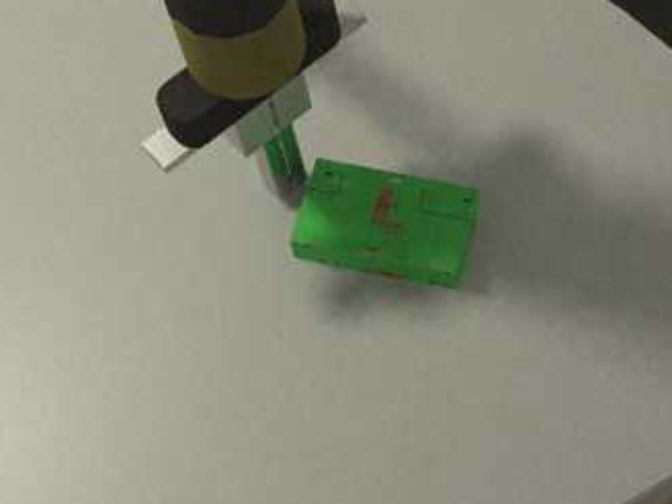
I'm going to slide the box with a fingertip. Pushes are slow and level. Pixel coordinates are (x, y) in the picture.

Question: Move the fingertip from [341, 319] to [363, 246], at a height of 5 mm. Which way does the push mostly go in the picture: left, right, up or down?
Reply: up

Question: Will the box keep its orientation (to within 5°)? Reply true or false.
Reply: false
